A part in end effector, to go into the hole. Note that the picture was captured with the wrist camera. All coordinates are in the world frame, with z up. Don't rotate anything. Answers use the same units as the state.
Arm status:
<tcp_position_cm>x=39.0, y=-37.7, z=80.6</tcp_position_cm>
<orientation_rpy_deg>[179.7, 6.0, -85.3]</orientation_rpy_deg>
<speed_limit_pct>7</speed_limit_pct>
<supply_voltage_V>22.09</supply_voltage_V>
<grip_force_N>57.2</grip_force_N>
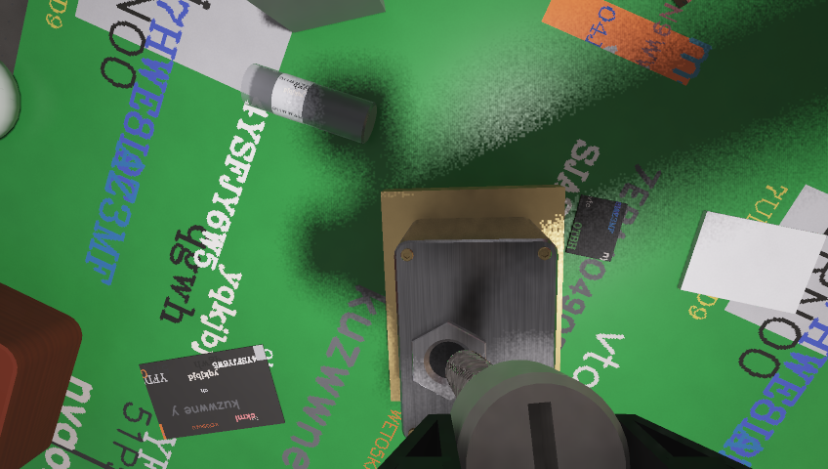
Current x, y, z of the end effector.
x=39.0, y=-37.7, z=80.6

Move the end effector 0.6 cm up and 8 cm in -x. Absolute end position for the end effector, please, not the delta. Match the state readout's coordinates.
x=31.0, y=-37.7, z=81.2
